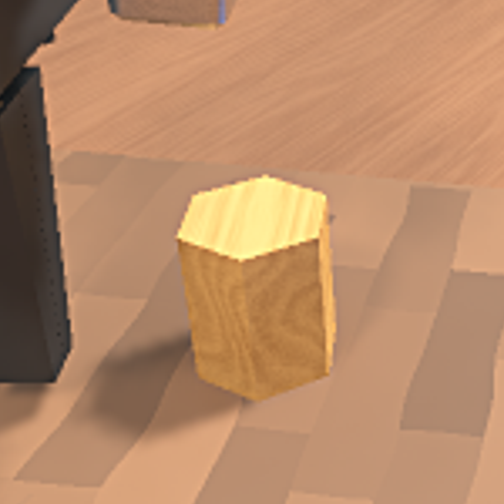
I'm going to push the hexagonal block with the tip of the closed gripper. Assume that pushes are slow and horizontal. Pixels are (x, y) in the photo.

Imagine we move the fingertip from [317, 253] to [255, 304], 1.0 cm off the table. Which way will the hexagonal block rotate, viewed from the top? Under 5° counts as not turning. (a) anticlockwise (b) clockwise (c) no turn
a
